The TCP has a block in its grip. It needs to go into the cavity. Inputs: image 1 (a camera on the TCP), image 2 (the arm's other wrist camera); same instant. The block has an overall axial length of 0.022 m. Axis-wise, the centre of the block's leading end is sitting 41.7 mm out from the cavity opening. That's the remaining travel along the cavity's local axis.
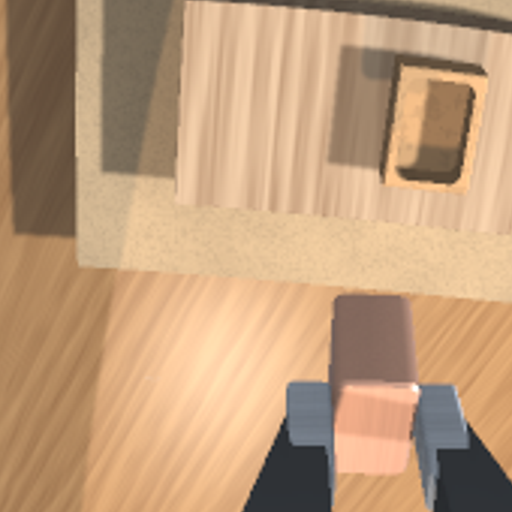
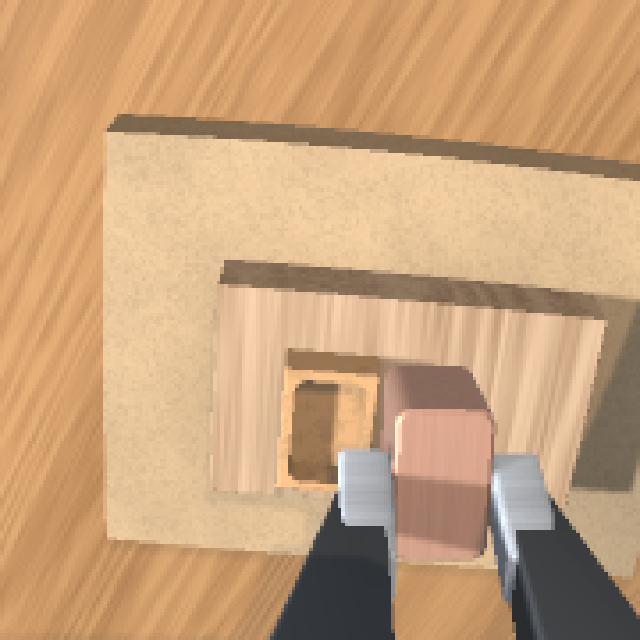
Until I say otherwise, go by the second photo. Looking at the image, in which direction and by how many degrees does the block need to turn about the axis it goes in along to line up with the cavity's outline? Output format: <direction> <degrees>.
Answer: clockwise 4
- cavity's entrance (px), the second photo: (326,434)
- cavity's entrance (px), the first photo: (434,132)
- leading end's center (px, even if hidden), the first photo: (368,340)
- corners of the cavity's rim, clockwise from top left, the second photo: (295,379), (369,385), (357,485), (286,480)
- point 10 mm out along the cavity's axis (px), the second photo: (326,460)
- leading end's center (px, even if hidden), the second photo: (426,433)
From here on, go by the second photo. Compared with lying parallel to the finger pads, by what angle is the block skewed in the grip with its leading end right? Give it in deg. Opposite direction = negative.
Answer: -1
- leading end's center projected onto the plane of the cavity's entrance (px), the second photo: (410,322)
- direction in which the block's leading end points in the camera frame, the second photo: [-0.02, -0.35, 0.93]
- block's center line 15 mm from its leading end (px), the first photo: (371,402)
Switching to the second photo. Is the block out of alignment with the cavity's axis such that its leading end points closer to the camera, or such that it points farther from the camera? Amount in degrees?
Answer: 10° farther
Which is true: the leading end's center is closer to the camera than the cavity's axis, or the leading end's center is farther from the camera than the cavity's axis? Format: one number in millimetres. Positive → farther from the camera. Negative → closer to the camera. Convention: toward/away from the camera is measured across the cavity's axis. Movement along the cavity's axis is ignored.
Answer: -22.5
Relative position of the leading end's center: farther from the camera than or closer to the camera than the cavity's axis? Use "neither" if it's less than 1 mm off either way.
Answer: closer
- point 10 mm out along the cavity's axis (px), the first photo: (441,149)
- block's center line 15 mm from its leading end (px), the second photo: (437,470)
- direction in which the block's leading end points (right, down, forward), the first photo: [0.04, -0.71, 0.70]
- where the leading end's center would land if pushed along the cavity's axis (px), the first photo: (355,235)
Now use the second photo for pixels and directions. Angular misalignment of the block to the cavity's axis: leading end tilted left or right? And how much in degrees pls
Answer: 2° left
